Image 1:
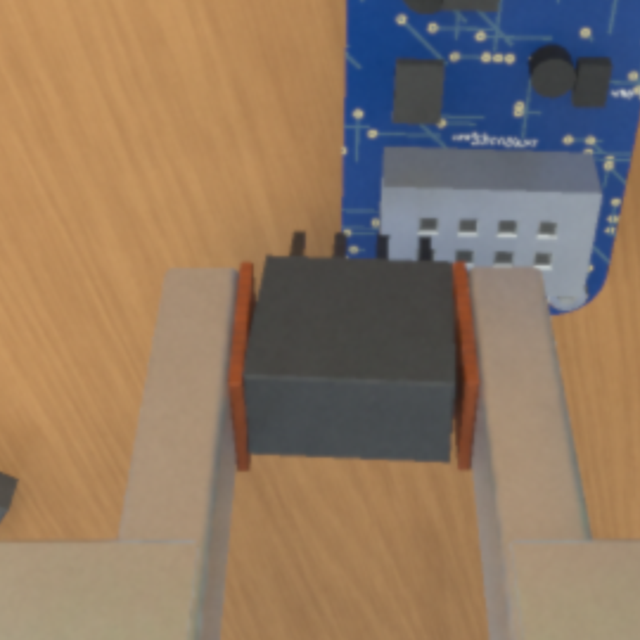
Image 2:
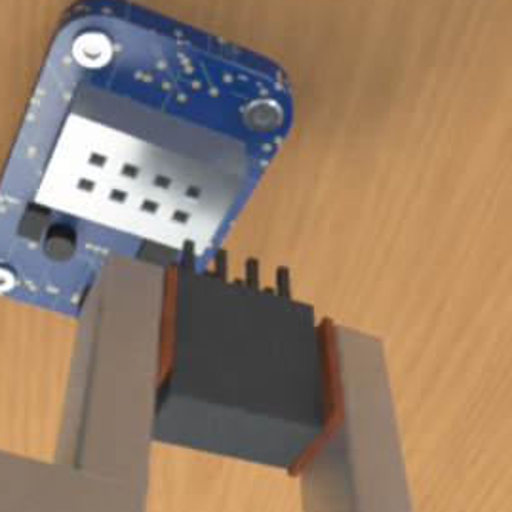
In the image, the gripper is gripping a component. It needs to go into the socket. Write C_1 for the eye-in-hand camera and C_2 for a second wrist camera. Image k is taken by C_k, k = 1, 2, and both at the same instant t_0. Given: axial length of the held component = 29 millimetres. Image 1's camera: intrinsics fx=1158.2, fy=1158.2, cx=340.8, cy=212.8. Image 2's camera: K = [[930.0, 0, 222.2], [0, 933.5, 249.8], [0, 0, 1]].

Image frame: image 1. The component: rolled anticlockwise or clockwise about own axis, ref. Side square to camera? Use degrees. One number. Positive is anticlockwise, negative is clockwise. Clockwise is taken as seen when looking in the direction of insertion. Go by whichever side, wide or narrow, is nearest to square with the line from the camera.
+4
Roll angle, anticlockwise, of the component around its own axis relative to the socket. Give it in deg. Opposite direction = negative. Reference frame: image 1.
+2
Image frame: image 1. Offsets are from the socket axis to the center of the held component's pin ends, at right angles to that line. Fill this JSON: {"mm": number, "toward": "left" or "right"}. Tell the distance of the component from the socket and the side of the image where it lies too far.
{"mm": 15.7, "toward": "left"}
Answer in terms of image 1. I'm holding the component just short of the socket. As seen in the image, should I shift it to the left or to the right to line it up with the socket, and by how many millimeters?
To the right, 15.7 mm
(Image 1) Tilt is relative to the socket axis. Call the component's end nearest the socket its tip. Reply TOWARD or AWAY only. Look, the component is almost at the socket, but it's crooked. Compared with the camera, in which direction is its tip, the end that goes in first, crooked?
AWAY
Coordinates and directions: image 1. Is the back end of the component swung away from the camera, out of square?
No
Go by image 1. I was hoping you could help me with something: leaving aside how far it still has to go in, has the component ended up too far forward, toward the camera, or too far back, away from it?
forward
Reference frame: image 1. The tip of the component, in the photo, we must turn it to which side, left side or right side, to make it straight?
left
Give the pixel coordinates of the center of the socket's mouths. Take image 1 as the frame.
[486, 243]
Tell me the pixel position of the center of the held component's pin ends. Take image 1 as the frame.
[362, 255]
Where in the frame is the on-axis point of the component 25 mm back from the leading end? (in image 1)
[350, 394]
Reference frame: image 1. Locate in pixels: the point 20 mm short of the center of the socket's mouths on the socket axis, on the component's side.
[498, 352]
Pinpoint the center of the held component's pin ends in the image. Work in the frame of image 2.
[229, 267]
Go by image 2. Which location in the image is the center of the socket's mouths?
[139, 189]
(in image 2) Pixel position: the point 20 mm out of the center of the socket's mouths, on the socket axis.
[130, 284]
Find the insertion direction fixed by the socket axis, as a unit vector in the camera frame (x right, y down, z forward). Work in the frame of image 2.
[0.00, -0.68, 0.74]
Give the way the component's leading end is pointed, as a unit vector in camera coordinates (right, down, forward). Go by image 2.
[-0.01, -0.73, 0.68]
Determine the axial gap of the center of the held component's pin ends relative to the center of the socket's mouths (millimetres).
6.9 mm
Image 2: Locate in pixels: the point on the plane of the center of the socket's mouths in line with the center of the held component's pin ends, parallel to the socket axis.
[229, 236]
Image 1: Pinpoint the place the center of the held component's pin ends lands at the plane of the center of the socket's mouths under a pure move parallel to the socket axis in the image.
[362, 221]
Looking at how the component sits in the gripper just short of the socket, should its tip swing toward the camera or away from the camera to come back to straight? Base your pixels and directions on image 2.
Its tip should swing 4° away from the camera.
